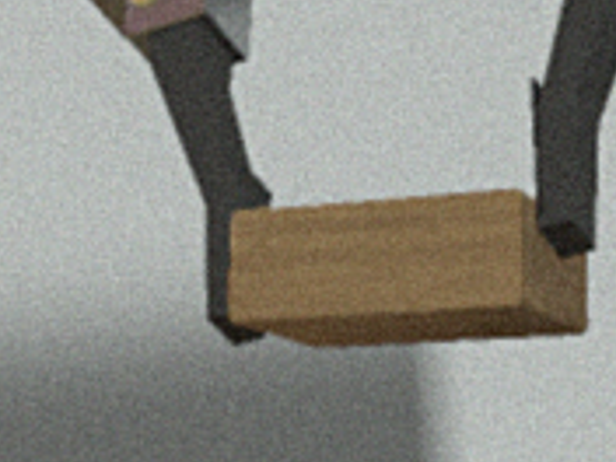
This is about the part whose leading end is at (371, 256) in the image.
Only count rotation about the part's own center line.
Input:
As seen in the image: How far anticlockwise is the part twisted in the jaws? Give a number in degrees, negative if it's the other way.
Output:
-11
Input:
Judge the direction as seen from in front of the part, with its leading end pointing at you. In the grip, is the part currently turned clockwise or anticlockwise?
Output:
clockwise
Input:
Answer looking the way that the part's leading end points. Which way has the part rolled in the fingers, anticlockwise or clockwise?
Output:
anticlockwise
